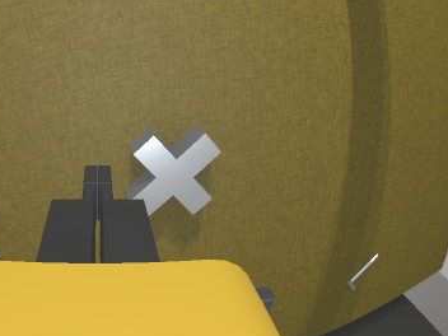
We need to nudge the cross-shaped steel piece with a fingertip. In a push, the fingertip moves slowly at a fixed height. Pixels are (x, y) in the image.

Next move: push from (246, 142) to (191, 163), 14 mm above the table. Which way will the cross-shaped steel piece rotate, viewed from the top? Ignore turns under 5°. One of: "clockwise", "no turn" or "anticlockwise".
anticlockwise
